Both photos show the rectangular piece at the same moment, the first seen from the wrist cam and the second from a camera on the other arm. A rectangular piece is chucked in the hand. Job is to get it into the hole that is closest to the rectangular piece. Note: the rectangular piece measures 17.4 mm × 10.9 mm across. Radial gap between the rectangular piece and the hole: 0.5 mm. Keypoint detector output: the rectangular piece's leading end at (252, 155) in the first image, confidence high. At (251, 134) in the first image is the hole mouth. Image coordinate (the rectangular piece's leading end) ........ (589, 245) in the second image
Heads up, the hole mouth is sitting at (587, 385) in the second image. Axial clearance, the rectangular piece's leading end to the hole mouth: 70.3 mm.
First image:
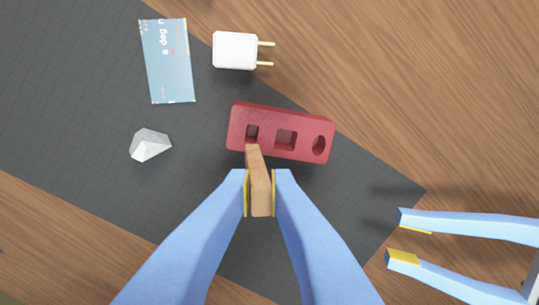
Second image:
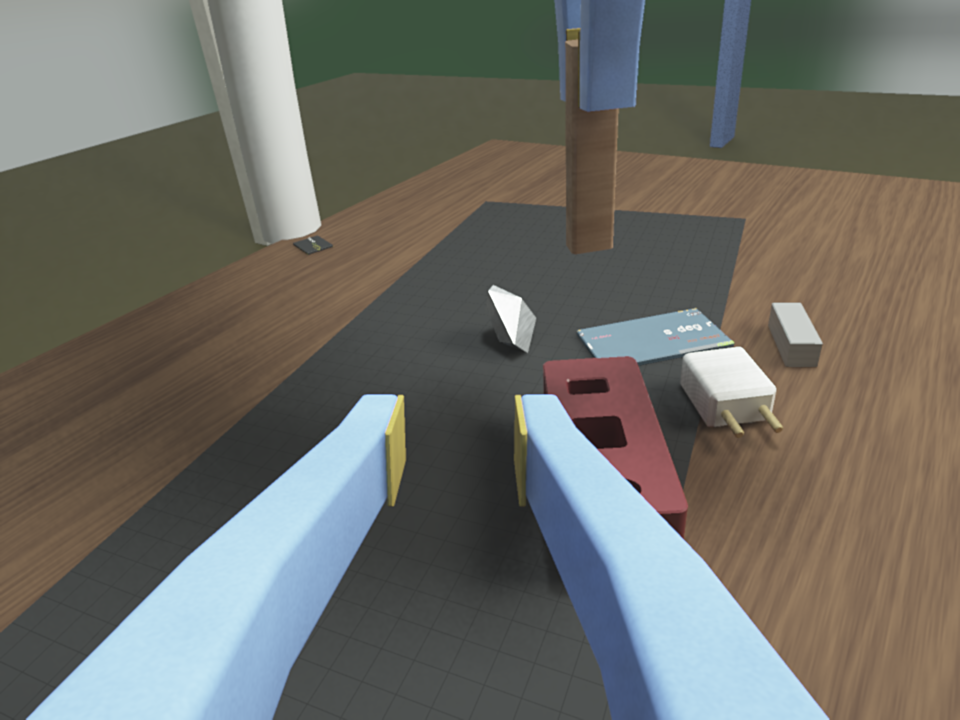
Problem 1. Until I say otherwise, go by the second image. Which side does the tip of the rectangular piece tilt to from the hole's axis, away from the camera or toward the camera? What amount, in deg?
4° away

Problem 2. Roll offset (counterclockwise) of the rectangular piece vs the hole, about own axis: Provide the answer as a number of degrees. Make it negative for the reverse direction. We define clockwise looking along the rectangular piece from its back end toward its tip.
+10
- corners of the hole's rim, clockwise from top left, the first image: (247, 124), (259, 126), (256, 144), (244, 142)
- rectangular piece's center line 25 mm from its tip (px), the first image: (254, 166)
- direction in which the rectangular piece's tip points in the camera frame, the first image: [-0.12, -0.29, 0.95]
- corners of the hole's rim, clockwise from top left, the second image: (566, 379), (605, 377), (609, 391), (569, 394)
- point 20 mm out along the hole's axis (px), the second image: (587, 349)
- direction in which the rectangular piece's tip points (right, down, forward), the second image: [0.08, 0.81, 0.58]
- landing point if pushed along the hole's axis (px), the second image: (587, 385)
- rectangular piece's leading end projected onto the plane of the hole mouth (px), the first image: (251, 134)

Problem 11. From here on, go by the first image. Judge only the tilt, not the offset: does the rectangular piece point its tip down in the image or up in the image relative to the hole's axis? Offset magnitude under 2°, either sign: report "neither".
neither
